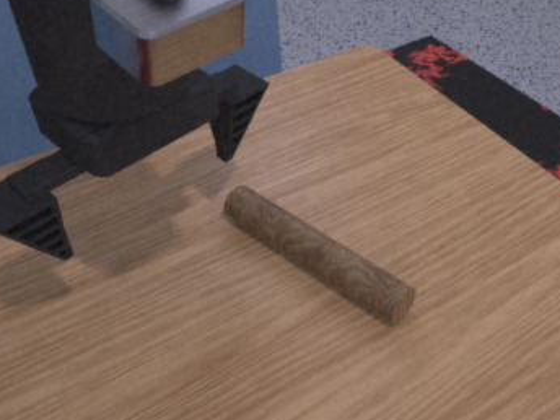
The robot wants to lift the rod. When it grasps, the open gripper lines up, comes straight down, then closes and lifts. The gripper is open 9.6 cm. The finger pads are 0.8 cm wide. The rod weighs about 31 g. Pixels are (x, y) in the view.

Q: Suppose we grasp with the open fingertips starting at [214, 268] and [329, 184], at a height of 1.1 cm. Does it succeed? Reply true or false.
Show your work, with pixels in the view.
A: Way in: clear.
The fingers overlap it by 1.1 cm from their tips.
Width at the pads: 2.2 cm
Once gripped, the pads press on it head-on.
Weight: about 31 g
Center of mass: [313, 249], 3.3 cm horizontally from the middle of where it's gripped
The pads can hold that.
Answer: true
